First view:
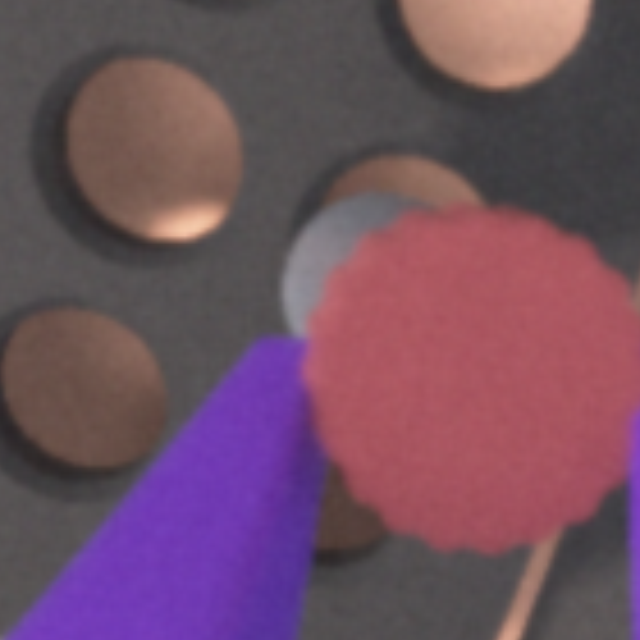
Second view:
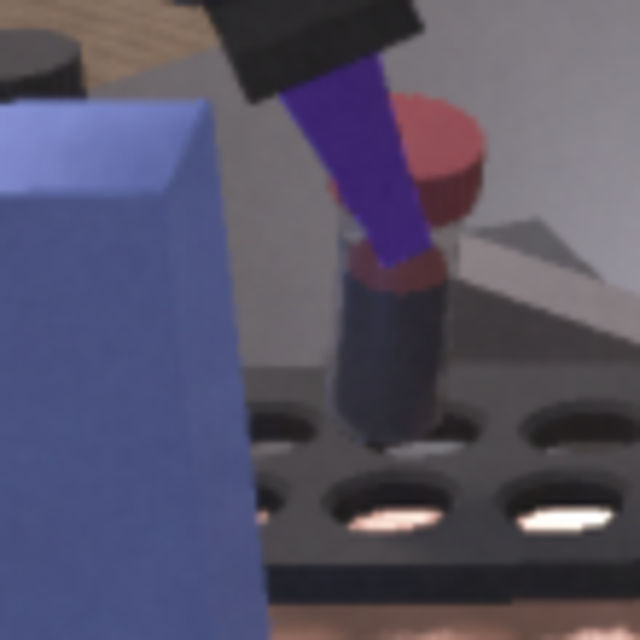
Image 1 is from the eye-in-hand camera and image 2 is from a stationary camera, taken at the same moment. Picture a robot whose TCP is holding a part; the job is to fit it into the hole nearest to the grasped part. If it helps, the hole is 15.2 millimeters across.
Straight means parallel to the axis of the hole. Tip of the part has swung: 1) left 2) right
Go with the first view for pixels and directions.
1
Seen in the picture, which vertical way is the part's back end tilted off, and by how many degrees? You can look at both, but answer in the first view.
Up, 6°
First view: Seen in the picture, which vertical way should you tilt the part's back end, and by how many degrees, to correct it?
Down, 6°
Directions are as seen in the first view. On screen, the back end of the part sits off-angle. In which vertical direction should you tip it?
Down
